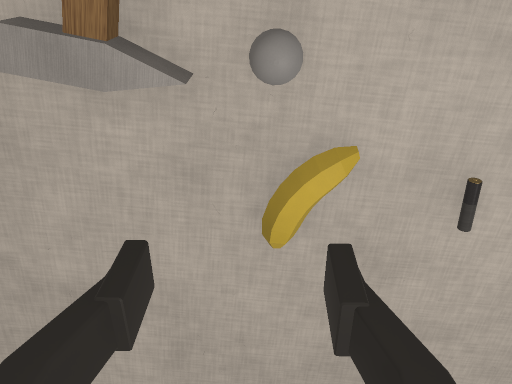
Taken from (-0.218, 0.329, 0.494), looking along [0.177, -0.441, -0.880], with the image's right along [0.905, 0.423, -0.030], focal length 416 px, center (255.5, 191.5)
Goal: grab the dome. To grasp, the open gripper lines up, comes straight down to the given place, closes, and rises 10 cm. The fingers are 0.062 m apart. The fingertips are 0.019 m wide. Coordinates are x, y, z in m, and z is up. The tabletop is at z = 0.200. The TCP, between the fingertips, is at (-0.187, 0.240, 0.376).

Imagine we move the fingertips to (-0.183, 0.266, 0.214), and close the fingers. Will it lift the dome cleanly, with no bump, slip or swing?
No

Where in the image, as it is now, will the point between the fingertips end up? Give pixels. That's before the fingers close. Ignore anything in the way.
(276, 89)

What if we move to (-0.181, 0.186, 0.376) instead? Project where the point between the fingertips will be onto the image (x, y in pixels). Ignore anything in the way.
(200, 363)

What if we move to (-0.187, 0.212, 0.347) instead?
(218, 268)

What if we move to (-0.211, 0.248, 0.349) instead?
(196, 188)
